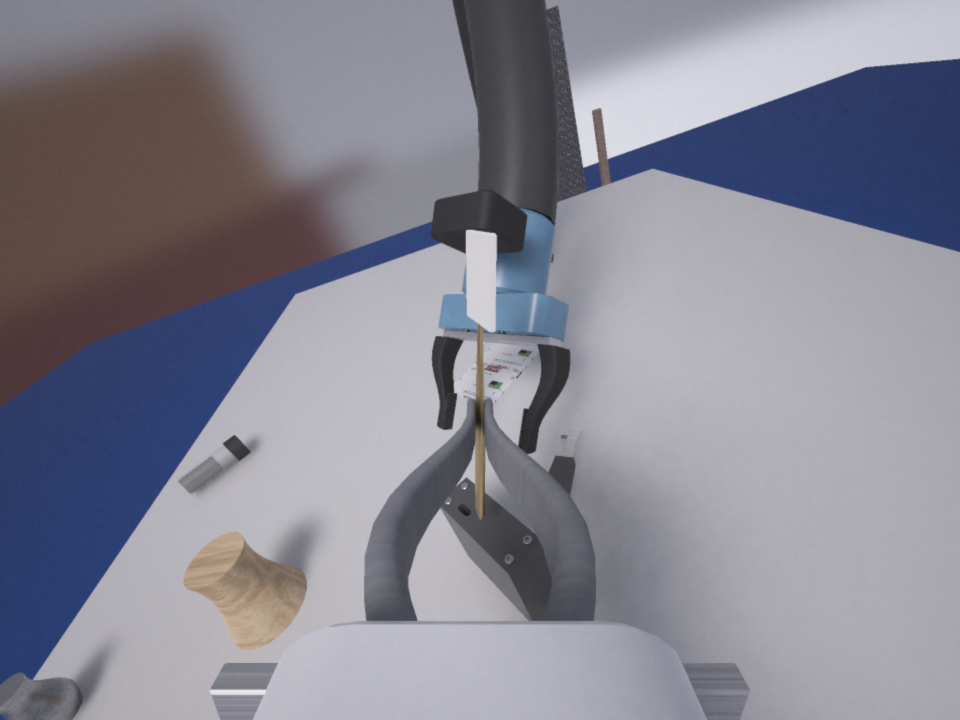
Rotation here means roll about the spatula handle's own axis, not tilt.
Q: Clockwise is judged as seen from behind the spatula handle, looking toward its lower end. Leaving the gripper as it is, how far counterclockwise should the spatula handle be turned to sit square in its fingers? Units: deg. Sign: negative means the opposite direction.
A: -20.3
